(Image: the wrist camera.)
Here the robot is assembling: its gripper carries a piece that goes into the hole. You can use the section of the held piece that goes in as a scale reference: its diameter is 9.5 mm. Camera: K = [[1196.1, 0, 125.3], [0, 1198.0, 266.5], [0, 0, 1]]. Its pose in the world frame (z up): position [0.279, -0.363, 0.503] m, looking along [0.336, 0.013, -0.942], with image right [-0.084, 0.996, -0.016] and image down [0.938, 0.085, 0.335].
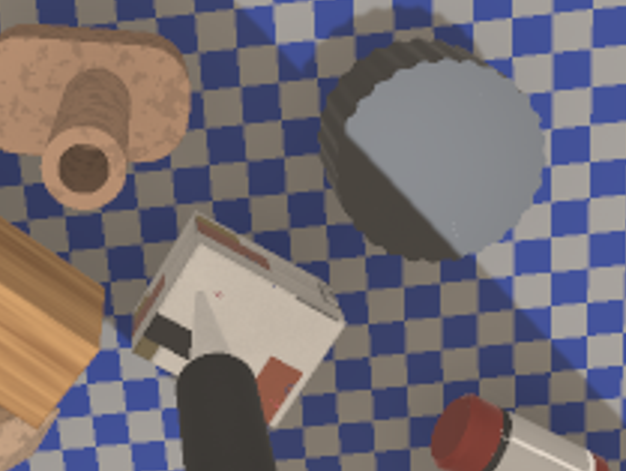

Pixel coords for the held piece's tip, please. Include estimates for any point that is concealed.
x=200, y=294

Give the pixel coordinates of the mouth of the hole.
x=83, y=168

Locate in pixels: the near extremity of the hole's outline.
x=83, y=143

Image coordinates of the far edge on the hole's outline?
x=83, y=193

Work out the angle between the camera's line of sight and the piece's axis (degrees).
26°

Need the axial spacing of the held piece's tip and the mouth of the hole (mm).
7.2 mm

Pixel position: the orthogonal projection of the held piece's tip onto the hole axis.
x=81, y=178

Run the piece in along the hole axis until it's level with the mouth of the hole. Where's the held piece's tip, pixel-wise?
x=198, y=281

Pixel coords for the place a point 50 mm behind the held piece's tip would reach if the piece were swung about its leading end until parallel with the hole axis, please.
x=213, y=408

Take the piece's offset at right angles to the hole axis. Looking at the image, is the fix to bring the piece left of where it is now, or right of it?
The fix is to bring it left.

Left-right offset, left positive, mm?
-23.1 mm

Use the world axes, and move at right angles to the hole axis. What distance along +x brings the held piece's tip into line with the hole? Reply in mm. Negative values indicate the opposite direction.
-21.4

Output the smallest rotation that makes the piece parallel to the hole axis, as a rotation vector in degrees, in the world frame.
[2, -5, 0]

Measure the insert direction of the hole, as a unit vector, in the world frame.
[0.00, 0.00, -1.00]

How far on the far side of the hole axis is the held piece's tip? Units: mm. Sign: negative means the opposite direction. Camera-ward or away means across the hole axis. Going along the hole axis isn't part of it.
23.3

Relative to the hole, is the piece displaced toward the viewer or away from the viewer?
Away from the viewer

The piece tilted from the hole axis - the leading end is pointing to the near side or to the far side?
near side

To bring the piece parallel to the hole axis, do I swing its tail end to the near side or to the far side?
near side

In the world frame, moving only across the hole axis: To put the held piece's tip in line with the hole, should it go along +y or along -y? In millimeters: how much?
-y, 24.9 mm

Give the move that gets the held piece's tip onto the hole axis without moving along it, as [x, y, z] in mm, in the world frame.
[-21.4, -24.9, 0.0]
